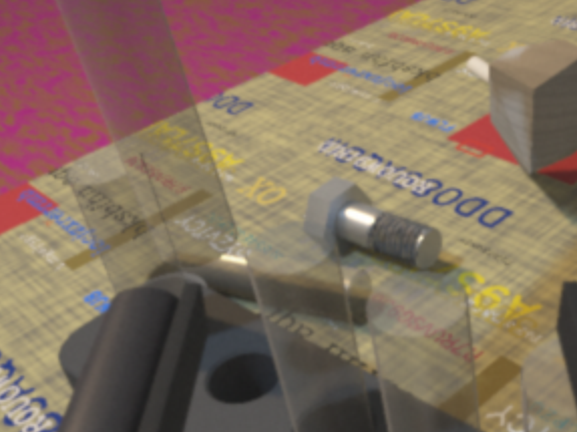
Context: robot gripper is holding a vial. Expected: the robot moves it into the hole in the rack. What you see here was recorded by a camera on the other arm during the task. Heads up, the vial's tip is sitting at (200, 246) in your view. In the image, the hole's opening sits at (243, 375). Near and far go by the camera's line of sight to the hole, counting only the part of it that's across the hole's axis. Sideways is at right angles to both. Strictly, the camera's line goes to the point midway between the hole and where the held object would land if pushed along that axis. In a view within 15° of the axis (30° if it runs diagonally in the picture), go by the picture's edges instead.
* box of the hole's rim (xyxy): [207, 350, 280, 401]
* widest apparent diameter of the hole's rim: 75 px
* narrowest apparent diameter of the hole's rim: 48 px
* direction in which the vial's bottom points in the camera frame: [0.15, 0.79, 0.59]
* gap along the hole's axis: 40.0 mm
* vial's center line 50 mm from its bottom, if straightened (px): (131, 34)
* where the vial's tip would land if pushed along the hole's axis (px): (241, 373)
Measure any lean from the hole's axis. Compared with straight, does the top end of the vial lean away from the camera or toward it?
away
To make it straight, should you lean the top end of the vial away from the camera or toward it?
toward
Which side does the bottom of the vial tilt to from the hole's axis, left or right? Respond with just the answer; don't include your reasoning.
right
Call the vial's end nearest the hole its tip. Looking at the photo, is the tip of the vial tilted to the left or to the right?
To the right.
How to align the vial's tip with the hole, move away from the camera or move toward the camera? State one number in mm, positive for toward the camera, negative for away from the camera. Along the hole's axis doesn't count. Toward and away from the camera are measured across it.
+0.8
